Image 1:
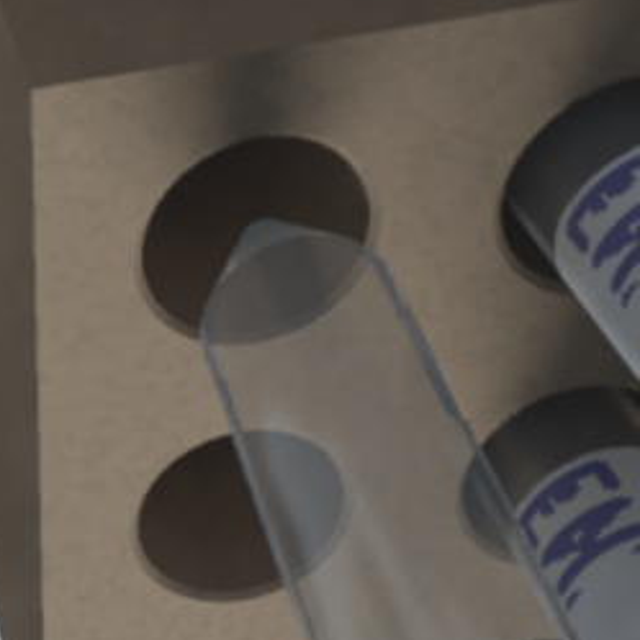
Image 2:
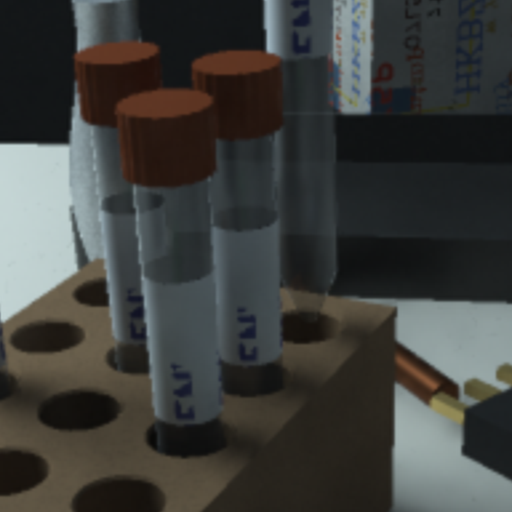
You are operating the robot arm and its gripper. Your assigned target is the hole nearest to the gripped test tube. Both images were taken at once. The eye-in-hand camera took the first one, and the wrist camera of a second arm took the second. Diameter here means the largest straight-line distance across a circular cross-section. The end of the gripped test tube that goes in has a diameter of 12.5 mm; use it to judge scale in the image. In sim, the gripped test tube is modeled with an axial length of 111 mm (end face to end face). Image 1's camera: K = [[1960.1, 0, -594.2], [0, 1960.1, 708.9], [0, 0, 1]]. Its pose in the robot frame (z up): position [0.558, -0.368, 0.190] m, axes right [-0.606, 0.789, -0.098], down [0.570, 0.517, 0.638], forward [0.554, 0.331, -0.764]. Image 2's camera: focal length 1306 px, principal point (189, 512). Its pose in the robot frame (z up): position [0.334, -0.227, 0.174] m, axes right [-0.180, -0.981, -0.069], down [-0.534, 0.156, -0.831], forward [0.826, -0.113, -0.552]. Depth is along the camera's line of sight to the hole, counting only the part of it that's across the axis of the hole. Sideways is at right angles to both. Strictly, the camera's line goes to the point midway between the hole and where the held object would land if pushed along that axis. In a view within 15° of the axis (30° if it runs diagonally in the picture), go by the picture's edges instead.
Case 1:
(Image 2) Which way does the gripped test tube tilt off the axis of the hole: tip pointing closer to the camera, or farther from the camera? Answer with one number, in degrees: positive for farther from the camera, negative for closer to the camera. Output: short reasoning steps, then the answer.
Tip at (309, 319)
50 mm back along its center line: (301, 77)
If it were straight, that would be at (304, 79)
The difference has a component of 2.7 px farther from the camera
At about 1.47 px/mm, that's 2.7 / 1.47 = 1.8 mm
Its back end leans asin(1.8 / 50) = 2° that way, so its tip points closer to the camera
=> -2
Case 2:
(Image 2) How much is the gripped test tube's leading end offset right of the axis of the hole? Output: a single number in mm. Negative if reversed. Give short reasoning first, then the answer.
Tip at (309, 319), hole at (304, 325)
Gap along the axis ≈ 1.7 mm
Pushed straight in, it lands at (309, 326)
Its miss has a component of 4.6 px right
Scale that way ≈ 4.73 px/mm
Offset = 4.6 / 4.73 = 1.0 mm
=> 1.0
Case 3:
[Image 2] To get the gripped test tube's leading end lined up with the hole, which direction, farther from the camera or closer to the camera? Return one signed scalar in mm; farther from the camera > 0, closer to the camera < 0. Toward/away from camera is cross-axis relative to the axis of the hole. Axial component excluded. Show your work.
Image 2: tip at (309, 319), hole at (304, 325)
Image 1: tip at (263, 238), hole at (255, 242)
Let g be the gap along the axis, d the offset away from image 2's camera, and s the offset to the right in image 2
s ≈ 1.0 mm
In image 2 it looks 1.3 mm out along the axis: 0.9 g + 0.43 d = 1.3
In image 1 it looks 0.6 mm across the axis (right is positive): -1.0 d - 0.03 s = 0.6
Solving: g = 1.7 mm, d = -0.6 mm
=> 0.6
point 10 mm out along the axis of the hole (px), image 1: (289, 307)
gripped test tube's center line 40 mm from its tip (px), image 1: (406, 574)
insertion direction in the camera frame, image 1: [0.10, -0.64, 0.76]
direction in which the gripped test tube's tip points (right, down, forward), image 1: [0.12, -0.66, 0.74]
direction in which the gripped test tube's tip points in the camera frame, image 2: [0.08, 0.85, 0.52]
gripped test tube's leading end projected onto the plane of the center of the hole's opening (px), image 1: (258, 227)
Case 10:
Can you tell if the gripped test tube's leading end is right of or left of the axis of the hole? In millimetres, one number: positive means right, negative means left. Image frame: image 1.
0.6
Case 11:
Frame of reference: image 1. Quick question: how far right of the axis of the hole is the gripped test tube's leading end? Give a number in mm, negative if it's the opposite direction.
0.6
